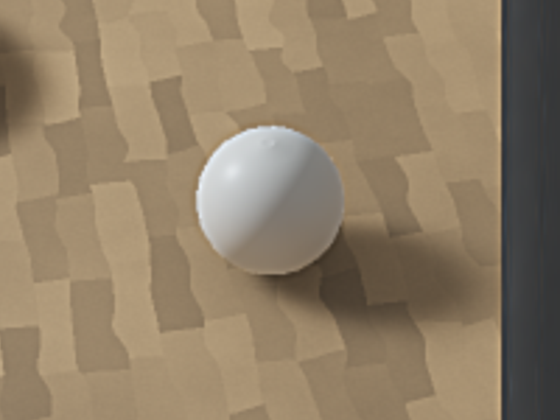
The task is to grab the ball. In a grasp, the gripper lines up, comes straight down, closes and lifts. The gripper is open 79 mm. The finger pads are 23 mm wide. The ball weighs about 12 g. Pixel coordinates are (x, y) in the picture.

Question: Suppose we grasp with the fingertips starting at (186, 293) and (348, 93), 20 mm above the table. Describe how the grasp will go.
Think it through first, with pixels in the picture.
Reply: Way in: clear.
The fingers overlap it by 14 mm from their tips.
Width at the pads: 32 mm
Once gripped, the pads press on it about 10° from head-on.
Weight: about 12 g
Center of mass: (271, 200), 0 mm horizontally from the middle of where it's gripped
The pads can hold that.
Answer: It's held firmly, and lifts cleanly.
